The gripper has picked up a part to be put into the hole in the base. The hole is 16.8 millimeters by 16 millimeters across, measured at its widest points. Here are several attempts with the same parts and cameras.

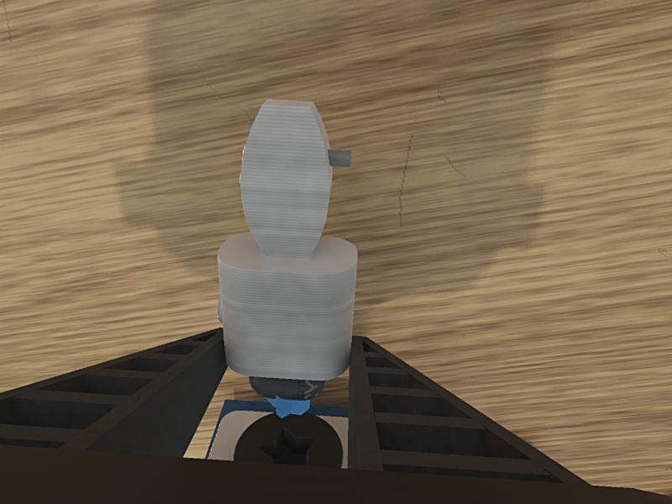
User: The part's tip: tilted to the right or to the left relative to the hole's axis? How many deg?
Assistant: 0.0°

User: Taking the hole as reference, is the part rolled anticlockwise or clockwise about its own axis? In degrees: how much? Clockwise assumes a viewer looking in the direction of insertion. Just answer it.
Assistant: 0.0°

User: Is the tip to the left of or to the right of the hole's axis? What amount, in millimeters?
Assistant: 0.0 mm
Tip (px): x=288, y=407
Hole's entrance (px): x=288, y=450
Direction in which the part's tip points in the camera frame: [-0.04, 0.89, 0.46]

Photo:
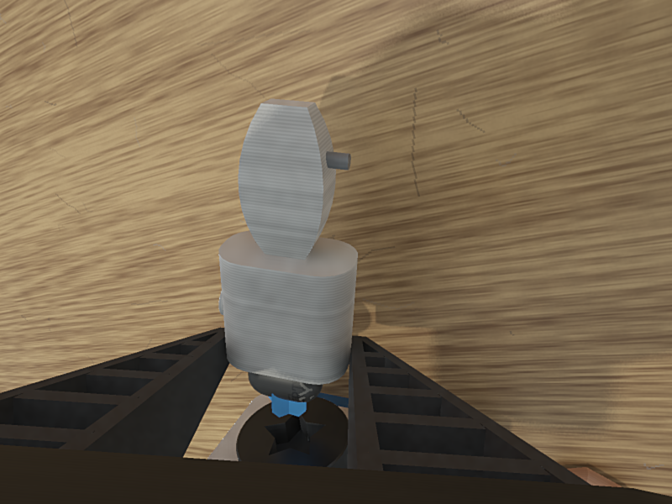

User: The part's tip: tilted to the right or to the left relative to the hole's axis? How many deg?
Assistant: 7.1° left

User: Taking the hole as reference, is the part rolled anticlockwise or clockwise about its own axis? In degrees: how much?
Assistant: 9.2° anticlockwise
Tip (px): x=288, y=407
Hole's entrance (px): x=293, y=433
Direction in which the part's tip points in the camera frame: [-0.04, 0.89, 0.46]
